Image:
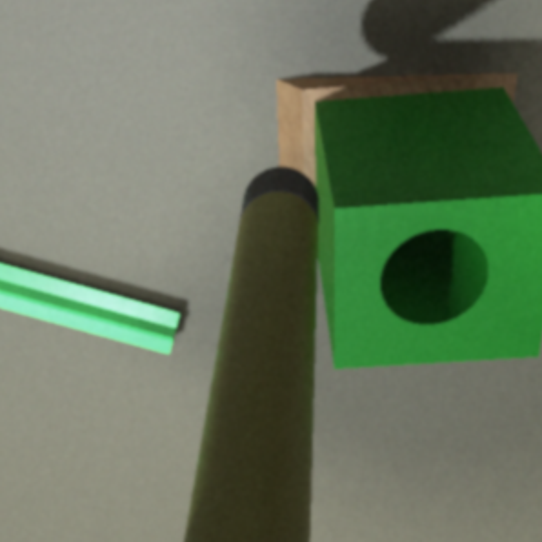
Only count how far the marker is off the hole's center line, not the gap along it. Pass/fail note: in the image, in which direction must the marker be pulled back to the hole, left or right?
Right

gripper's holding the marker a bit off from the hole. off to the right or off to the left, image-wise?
to the left

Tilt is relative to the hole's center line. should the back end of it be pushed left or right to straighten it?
right

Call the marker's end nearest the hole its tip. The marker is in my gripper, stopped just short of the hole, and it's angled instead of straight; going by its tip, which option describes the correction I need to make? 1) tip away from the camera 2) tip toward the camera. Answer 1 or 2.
2

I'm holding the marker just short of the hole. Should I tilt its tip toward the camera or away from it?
Toward the camera.

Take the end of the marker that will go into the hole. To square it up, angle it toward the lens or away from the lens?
Toward the lens

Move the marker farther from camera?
Yes
